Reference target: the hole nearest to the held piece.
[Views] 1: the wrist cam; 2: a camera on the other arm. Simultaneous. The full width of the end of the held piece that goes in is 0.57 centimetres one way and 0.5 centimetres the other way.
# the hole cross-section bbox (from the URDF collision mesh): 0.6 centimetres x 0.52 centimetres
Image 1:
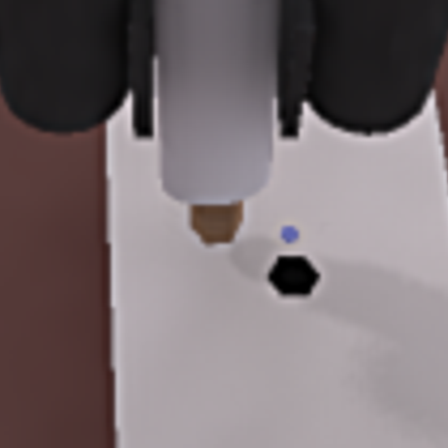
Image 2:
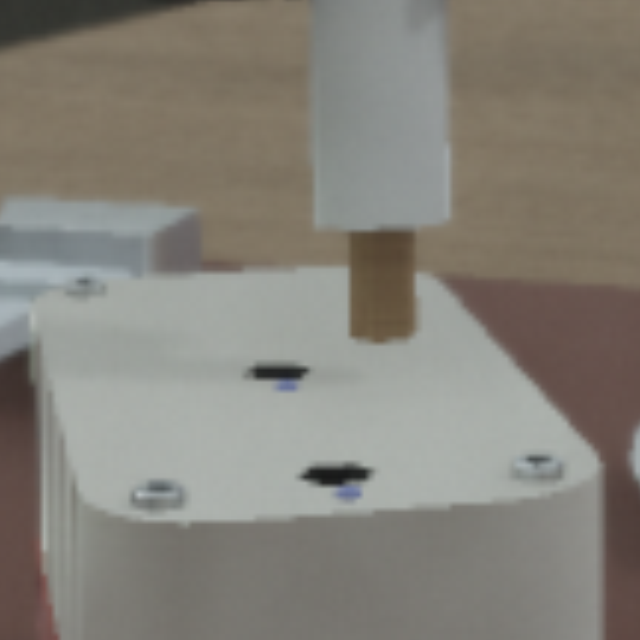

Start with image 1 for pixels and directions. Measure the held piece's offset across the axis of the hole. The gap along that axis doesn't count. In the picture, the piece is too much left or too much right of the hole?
Too much left

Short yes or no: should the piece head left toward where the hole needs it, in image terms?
No

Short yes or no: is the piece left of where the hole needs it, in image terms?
Yes

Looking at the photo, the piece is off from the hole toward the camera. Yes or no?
No

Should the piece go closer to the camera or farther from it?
Closer

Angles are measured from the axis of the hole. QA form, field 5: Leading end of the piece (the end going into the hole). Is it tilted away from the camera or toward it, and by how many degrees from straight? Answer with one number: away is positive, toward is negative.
2°
